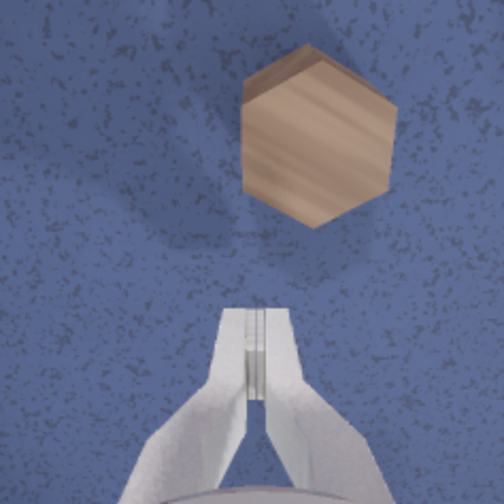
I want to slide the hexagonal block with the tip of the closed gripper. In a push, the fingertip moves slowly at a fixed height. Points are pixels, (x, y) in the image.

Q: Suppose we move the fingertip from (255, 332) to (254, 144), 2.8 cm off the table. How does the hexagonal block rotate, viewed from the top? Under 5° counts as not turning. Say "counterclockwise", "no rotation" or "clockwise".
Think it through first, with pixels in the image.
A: In the image, it goes mostly up.
The center of mass is at (310, 131). Projected to the push's height, it's at (315, 143).
The push's line passes left of the center of mass.
Pushing up, left of the center of mass, turns it clockwise.
Answer: clockwise
